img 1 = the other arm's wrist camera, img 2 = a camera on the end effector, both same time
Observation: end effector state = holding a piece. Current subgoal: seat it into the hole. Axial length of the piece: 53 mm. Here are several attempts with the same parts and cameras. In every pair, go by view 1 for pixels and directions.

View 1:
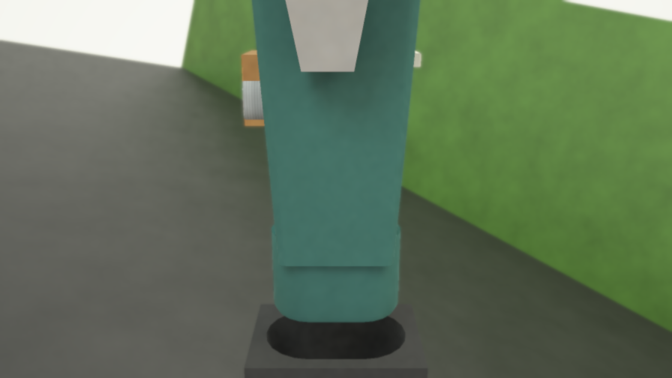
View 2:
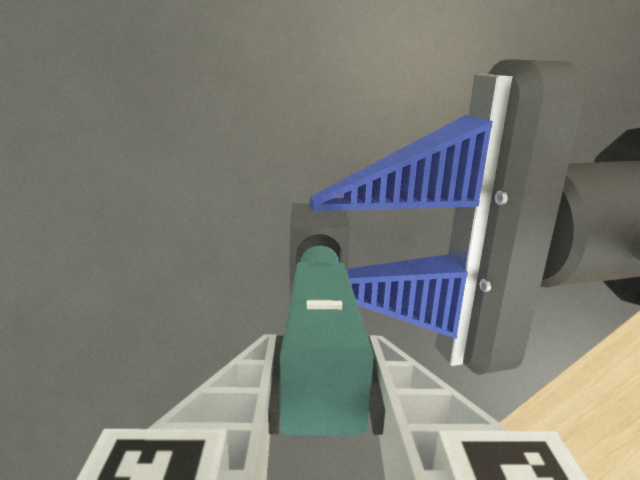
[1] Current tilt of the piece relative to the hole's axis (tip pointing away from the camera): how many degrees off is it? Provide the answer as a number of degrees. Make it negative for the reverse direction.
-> 0

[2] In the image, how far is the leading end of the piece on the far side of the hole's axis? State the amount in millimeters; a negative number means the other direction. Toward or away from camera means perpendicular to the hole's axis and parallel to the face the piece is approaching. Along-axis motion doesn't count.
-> 0.0

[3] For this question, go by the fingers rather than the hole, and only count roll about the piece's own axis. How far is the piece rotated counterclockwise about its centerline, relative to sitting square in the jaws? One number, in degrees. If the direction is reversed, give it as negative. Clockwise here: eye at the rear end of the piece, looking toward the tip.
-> 0

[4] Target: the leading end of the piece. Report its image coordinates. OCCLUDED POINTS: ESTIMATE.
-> (335, 303)

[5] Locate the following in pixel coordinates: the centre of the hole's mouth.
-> (335, 332)

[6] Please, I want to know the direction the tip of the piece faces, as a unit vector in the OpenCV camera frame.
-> [0.00, 0.96, 0.30]

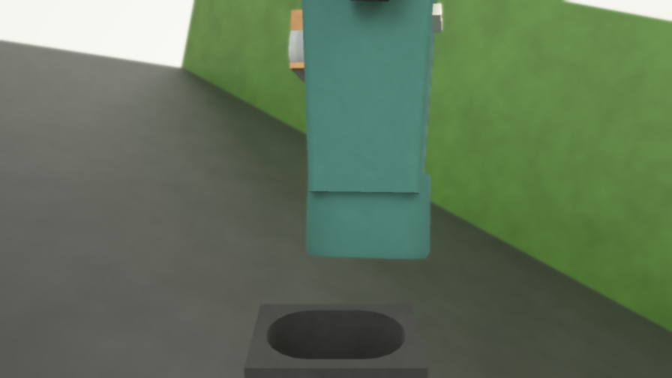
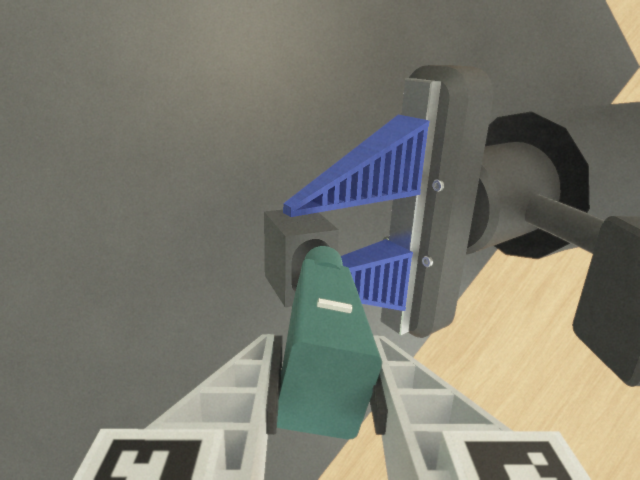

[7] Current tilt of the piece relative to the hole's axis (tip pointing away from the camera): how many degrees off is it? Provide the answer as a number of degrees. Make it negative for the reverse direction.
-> -21

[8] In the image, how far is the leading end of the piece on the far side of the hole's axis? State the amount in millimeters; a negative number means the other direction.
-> 2.4

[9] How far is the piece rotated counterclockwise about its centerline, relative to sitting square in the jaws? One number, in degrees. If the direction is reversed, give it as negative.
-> -12

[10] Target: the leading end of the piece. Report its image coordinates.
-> (366, 256)

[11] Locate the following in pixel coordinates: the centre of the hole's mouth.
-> (335, 332)

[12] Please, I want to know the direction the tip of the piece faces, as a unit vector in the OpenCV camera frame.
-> [-0.02, 1.00, -0.07]

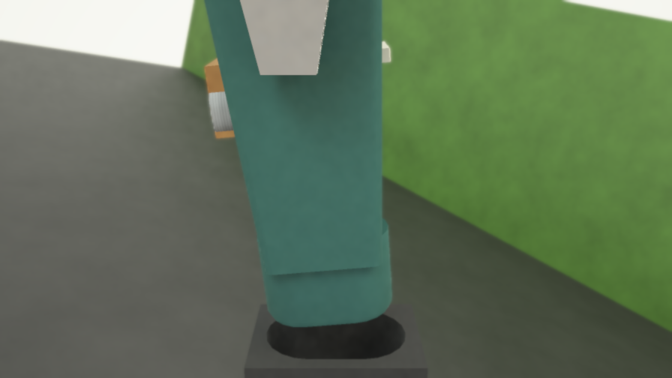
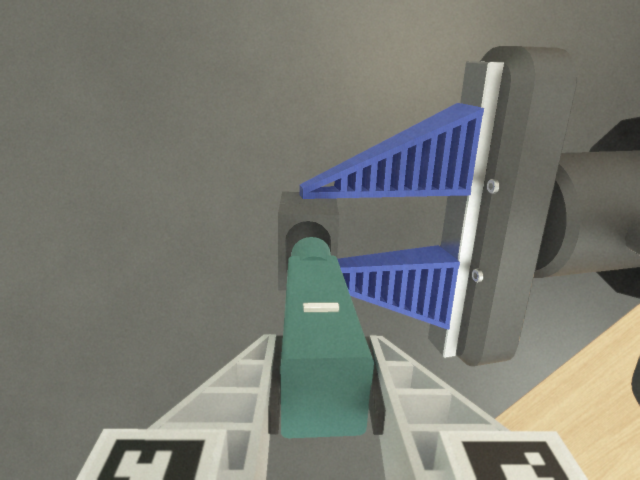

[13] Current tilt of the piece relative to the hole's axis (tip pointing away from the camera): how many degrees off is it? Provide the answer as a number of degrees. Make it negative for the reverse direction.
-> 3

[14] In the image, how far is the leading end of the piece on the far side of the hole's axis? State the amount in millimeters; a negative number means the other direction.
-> -0.8

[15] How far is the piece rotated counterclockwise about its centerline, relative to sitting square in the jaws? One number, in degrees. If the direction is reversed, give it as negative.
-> 0

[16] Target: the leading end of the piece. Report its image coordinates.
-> (330, 304)

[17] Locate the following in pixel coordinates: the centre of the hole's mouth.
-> (335, 332)

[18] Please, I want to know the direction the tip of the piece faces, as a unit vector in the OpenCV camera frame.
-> [0.09, 0.93, 0.35]

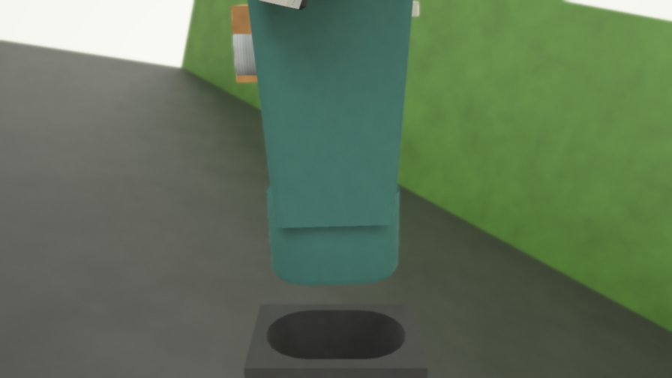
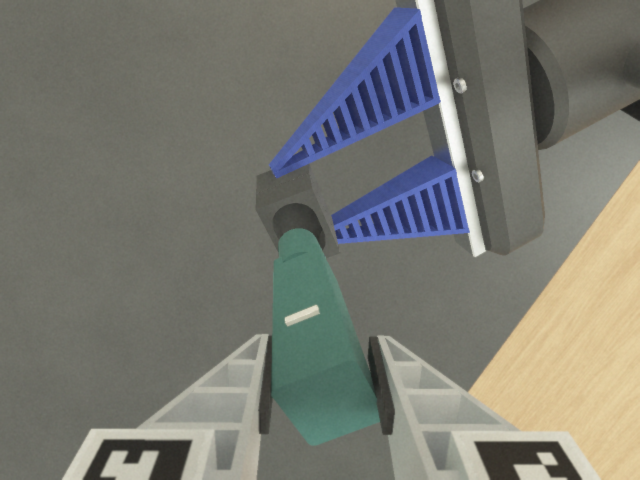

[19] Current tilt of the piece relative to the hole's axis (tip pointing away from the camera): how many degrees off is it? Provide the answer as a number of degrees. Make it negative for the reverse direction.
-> 2

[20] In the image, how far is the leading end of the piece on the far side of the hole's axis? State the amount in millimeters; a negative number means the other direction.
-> 0.0

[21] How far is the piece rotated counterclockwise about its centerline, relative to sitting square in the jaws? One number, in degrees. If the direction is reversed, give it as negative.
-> 24

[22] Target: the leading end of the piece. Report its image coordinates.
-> (334, 266)

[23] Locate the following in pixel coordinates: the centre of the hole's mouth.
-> (335, 332)

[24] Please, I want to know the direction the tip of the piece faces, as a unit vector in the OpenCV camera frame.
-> [0.02, 0.94, 0.33]

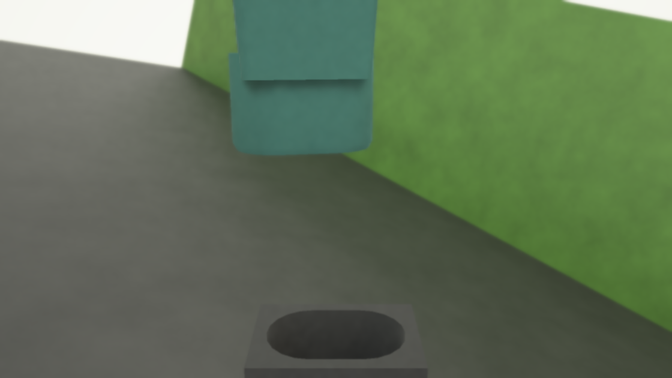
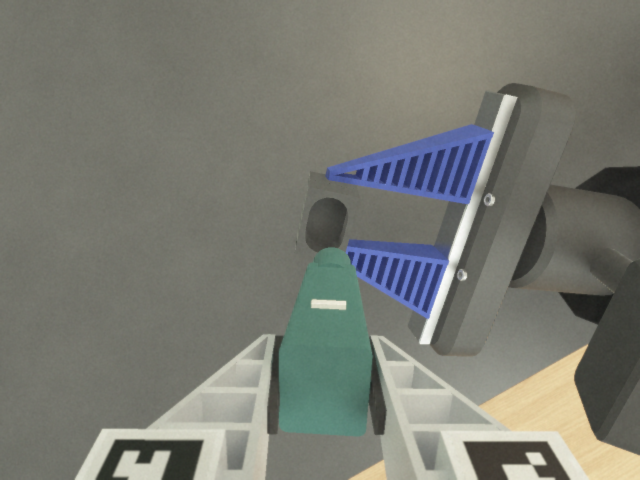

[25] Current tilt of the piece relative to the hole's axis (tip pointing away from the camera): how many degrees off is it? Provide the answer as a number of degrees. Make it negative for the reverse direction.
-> -3

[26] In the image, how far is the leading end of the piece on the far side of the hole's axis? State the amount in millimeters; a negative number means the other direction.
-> -2.1

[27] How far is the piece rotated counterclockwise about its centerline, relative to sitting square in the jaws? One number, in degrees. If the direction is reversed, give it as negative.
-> 0

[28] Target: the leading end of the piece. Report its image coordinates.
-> (303, 146)

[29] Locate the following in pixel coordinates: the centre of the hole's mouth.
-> (335, 332)

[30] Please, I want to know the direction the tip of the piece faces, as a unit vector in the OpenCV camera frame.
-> [0.00, 0.97, 0.25]
